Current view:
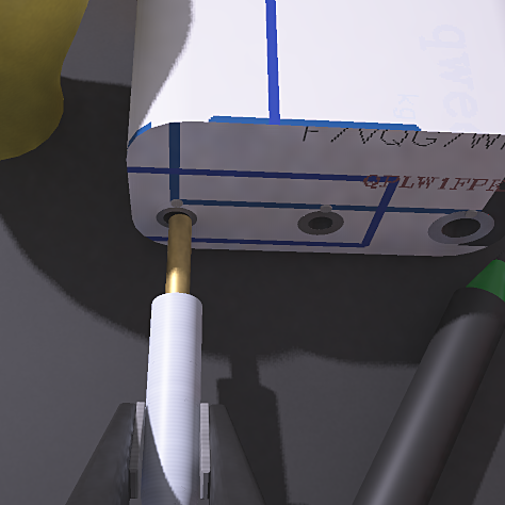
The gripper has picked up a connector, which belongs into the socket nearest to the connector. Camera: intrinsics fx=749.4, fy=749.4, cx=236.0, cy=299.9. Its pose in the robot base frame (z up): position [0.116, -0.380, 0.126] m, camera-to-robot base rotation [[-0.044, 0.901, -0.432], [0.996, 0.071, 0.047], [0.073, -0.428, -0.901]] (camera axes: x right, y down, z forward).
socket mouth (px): (176, 218)
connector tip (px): (180, 218)
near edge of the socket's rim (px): (176, 211)
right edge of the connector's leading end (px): (188, 219)
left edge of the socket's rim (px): (163, 217)
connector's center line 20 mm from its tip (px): (176, 316)
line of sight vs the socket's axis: 58.4°

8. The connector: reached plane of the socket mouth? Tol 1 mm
yes
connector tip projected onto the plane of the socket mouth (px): (180, 217)

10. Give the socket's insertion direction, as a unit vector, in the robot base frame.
[-1.00, -0.05, 0.00]

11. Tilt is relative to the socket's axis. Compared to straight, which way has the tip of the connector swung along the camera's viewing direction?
Away from the camera

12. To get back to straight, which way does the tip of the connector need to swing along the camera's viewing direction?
Toward the camera

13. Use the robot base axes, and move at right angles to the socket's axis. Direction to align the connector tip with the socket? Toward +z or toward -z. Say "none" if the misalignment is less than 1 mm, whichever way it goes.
none

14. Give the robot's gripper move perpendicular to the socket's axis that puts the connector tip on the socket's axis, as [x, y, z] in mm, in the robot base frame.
[0.0, -0.7, -0.4]

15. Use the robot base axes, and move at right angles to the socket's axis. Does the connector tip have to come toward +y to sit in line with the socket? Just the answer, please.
no

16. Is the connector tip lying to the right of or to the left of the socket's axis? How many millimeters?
0.7 mm right

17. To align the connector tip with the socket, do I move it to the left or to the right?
left
